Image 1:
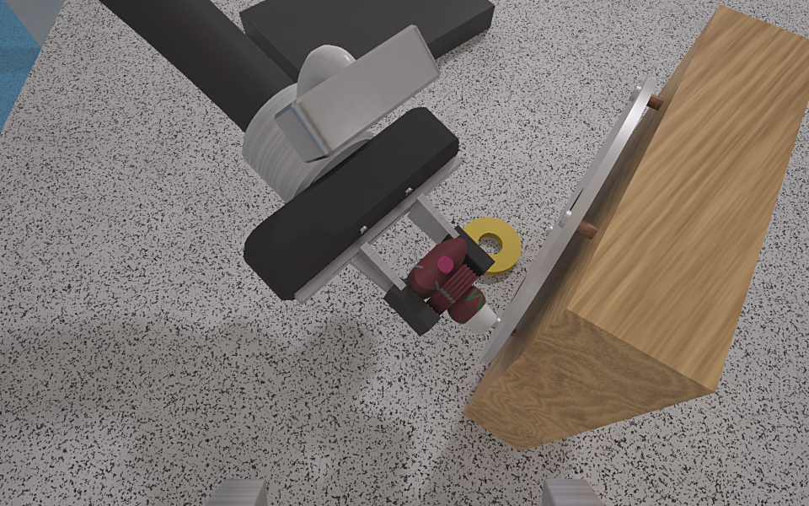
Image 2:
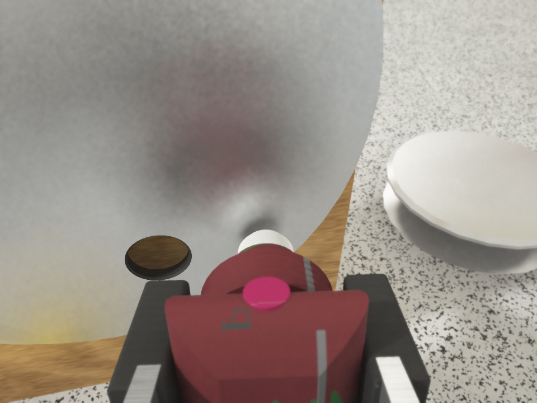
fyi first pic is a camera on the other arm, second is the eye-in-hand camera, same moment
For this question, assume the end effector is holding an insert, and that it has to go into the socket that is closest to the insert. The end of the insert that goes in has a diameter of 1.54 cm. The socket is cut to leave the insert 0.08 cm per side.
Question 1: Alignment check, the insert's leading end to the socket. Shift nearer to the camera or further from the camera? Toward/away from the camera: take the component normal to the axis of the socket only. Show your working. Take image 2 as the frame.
Image 2: leading end at (265, 248), socket at (158, 258)
Image 1: leading end at (488, 326), socket at (518, 289)
Let g be the gap along the axis, d the offset away from image 2's camera, and s the offset to the right in image 2
s ≈ 29.7 mm
In image 2 it looks -0.9 mm out along the axis: 0.73 g + 0.68 d - 0.11 s = -0.9
In image 1 it looks 3.7 mm out along the axis: 1.0 g + 0.02 d - 0.01 s = 3.7
Solving: g = 4.0 mm, d = -0.8 mm
Final answer: Further

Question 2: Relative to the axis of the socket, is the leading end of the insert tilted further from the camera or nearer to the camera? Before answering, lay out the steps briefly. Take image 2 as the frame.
If it were straight, the insert would be seen about 48° from end-on
It's seen about 34° from end-on
Its rear end leans 48 - 34 = 14° nearer to the camera, so its leading end points further from the camera
Final answer: Further

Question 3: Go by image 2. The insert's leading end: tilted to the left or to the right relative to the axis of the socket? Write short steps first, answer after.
Leading end at (265, 248)
30 mm back along its center line: (267, 326)
If it were straight, that would be at (293, 342)
The difference has a component of 24.3 px to the left
At about 4.42 px/mm, that's 24.3 / 4.42 = 5.5 mm
Its rear end leans asin(5.5 / 30) = 11° that way, so its leading end points to the right
Final answer: Right
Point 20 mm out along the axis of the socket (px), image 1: (487, 271)
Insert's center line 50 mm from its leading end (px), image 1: (422, 260)
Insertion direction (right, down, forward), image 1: [0.84, 0.49, -0.22]
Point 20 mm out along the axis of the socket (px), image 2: (161, 318)
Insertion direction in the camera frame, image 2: [-0.22, -0.63, 0.74]
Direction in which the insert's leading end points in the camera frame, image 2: [-0.02, -0.47, 0.88]
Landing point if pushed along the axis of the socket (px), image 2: (262, 238)
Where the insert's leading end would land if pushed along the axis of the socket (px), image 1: (494, 330)

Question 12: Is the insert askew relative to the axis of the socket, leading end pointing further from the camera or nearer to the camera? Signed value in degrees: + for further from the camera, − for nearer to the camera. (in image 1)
+7

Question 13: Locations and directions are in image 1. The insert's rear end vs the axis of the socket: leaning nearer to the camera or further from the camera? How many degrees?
Nearer, 7°
